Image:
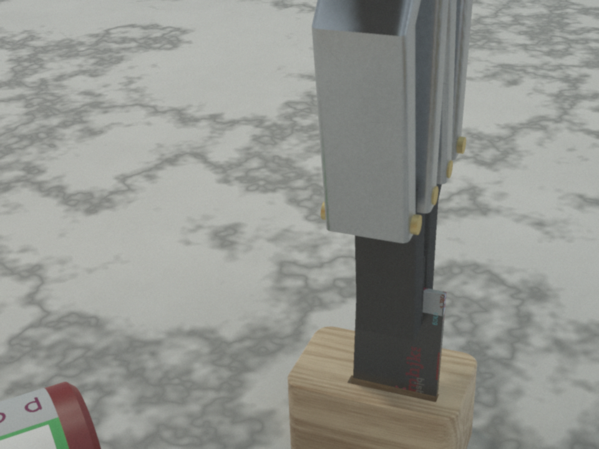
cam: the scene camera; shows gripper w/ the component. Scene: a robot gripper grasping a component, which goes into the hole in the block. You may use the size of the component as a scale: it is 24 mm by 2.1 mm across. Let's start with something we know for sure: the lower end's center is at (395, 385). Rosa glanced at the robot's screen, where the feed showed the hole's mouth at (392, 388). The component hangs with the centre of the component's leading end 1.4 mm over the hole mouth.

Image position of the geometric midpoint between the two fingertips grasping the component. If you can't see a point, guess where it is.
(395, 315)
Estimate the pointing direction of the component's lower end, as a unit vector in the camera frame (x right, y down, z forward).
[-0.01, 0.90, 0.43]
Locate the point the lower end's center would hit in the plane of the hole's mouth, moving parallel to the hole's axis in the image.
(395, 389)
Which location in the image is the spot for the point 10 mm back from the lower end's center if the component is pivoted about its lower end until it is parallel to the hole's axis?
(395, 356)
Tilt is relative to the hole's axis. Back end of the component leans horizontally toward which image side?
Right
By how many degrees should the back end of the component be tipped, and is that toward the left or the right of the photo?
2°, toward the left.
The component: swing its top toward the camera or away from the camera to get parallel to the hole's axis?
toward
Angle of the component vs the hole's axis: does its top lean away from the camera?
yes
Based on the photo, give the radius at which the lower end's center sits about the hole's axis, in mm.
0.8
